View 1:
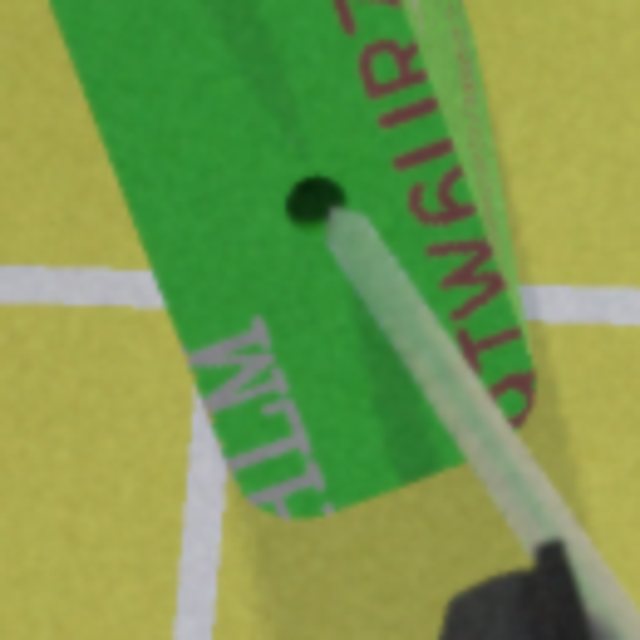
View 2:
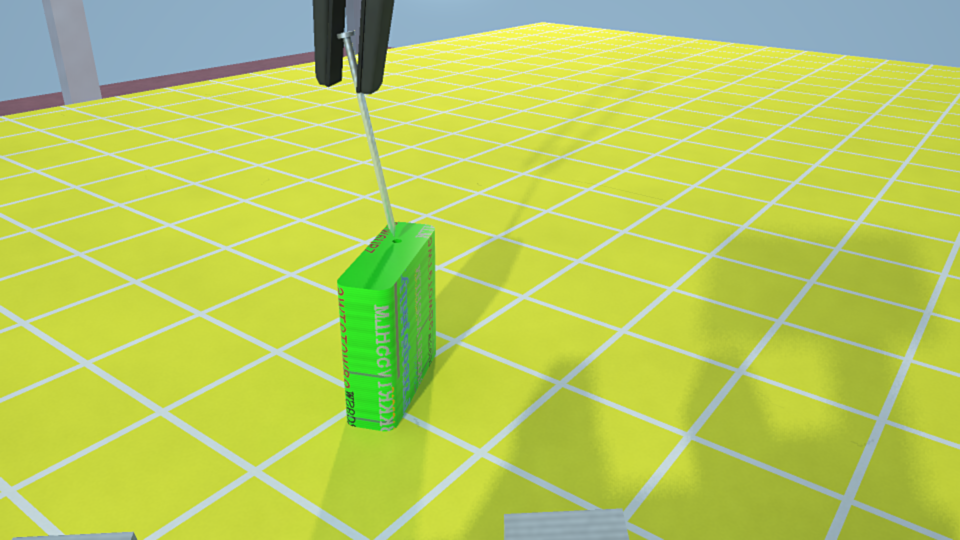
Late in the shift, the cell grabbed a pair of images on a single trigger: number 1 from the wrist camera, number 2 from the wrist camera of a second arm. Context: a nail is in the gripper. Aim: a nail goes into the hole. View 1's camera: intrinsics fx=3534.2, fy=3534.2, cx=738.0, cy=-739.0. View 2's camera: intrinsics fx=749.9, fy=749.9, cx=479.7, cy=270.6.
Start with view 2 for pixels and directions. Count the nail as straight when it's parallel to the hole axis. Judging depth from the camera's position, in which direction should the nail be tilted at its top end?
Toward the camera's position
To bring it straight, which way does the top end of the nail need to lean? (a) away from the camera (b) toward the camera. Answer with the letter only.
b
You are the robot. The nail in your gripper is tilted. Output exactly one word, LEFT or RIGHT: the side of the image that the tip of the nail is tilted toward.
RIGHT
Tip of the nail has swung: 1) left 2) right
2
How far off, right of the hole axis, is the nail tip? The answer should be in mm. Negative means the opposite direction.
-0.7
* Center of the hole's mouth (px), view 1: [316, 205]
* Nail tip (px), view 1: [332, 210]
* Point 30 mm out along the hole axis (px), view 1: [333, 549]
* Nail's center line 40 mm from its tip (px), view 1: [615, 631]
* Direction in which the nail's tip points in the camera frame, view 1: [-0.34, -0.09, 0.94]
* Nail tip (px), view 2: [394, 236]
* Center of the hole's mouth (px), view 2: [397, 241]
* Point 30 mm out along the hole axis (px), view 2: [393, 131]
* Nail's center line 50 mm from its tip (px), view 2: [349, 47]
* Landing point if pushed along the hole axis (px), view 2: [394, 240]
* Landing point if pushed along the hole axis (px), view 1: [332, 199]
